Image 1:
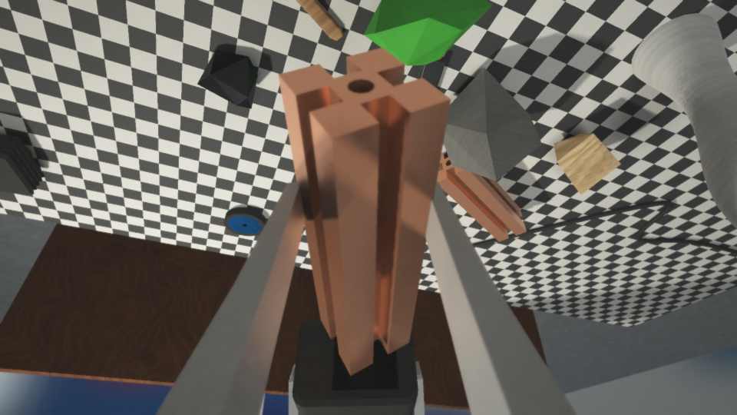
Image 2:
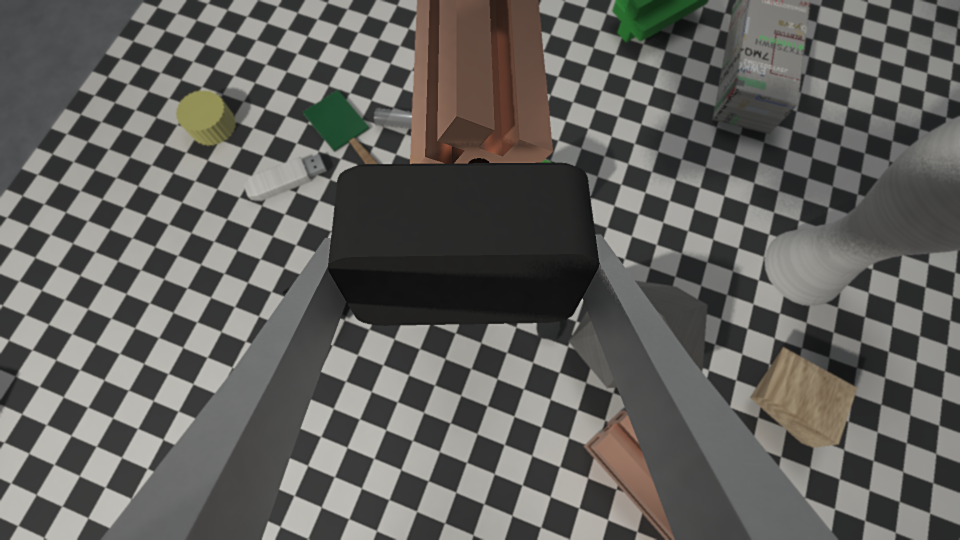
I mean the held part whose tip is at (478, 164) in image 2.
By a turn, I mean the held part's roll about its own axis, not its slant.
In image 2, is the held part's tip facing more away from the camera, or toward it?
Toward

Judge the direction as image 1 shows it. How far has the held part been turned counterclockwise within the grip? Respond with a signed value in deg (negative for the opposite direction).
28.8
